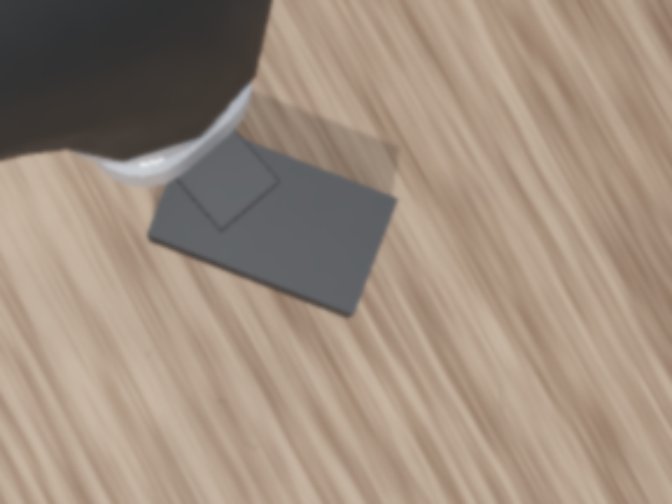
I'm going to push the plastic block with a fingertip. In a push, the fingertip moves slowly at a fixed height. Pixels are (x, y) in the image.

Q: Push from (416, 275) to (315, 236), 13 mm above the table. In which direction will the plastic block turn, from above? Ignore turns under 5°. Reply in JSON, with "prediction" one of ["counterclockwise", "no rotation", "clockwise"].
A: {"prediction": "no rotation"}
